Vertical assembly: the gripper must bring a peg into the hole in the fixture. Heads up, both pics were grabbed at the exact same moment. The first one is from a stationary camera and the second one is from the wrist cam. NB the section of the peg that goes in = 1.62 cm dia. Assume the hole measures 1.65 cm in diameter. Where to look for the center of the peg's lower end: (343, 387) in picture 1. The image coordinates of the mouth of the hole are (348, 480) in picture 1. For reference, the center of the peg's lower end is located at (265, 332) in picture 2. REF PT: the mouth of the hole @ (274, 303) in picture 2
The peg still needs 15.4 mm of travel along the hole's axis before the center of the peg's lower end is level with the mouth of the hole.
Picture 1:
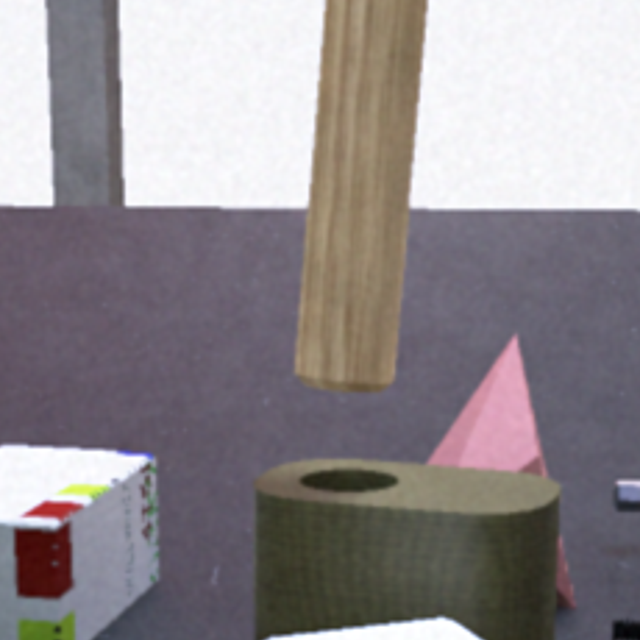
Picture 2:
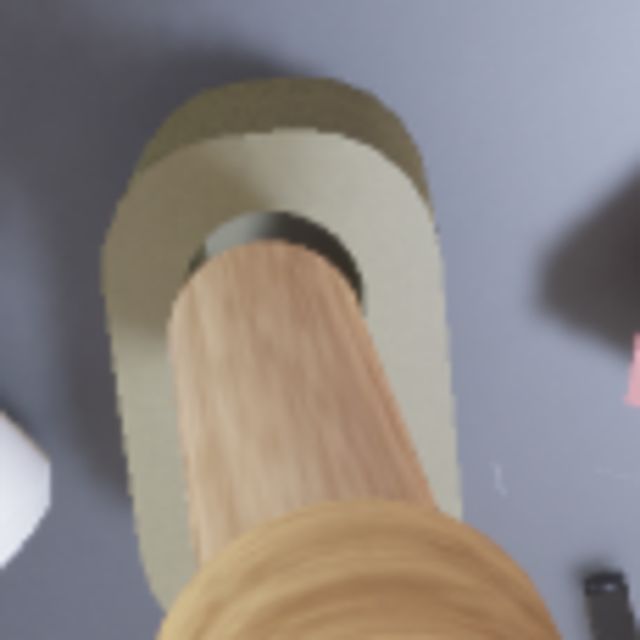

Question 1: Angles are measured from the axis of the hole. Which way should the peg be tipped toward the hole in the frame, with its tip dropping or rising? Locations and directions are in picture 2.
dropping
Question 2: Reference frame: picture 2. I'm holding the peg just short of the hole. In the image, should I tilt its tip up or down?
Down
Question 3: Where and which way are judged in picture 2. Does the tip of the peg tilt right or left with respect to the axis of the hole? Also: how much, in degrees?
5.8 deg left
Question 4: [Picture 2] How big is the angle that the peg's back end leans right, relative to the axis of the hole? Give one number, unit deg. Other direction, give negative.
5.8
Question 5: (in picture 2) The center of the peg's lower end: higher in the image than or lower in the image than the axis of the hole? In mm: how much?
1.0 mm higher
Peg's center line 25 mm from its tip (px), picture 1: (356, 230)
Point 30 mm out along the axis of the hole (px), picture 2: (262, 388)
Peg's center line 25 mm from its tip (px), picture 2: (289, 426)
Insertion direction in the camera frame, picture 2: [-0.01, -0.40, 0.92]
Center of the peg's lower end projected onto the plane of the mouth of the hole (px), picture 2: (271, 292)
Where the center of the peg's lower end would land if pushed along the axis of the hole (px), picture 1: (342, 480)
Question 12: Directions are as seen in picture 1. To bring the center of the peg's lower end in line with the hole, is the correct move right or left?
Right
